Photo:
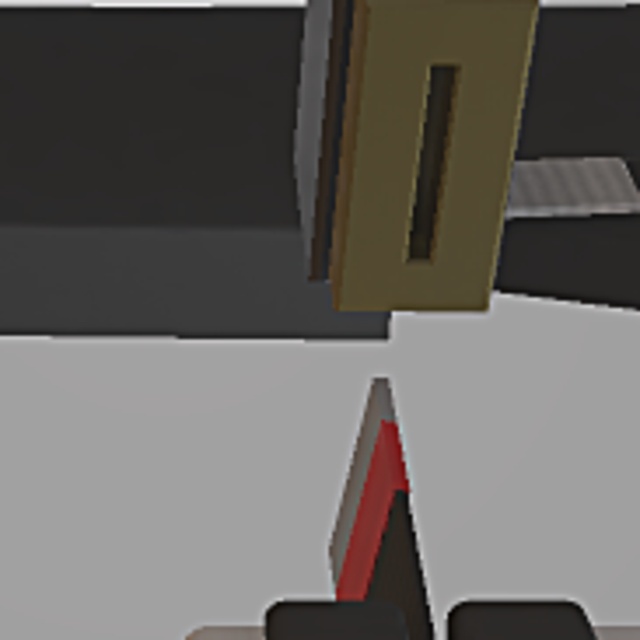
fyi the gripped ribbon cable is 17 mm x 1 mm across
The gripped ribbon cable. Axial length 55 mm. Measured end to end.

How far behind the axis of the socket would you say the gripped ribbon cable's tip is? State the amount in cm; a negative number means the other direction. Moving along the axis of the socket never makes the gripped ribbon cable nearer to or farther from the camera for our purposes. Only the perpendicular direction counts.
0.9
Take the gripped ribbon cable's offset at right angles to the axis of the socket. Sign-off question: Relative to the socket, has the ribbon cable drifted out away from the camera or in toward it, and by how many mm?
Out away from the camera, 9 mm
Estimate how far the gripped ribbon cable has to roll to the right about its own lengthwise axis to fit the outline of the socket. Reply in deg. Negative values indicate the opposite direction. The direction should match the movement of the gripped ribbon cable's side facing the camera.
-5.5
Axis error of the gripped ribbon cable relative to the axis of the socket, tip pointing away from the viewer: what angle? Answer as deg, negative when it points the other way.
-2.0
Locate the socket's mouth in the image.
(430, 169)
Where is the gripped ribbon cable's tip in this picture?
(357, 467)
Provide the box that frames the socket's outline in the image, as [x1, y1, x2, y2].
[406, 67, 457, 263]
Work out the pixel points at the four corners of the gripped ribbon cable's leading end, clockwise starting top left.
(373, 376), (388, 377), (342, 550), (328, 550)
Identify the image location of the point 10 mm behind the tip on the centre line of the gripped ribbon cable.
(376, 581)
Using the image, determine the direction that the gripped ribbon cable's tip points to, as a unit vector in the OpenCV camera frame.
[-0.04, -0.62, 0.78]
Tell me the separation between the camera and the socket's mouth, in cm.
13.9 cm
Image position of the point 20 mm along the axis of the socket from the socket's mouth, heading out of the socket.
(469, 347)
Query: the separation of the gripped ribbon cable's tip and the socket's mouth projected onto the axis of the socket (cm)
2.0
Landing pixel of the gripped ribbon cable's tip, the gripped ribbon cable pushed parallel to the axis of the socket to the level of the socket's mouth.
(332, 279)
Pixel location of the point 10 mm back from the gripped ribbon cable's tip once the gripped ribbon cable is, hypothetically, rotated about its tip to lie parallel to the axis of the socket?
(371, 578)
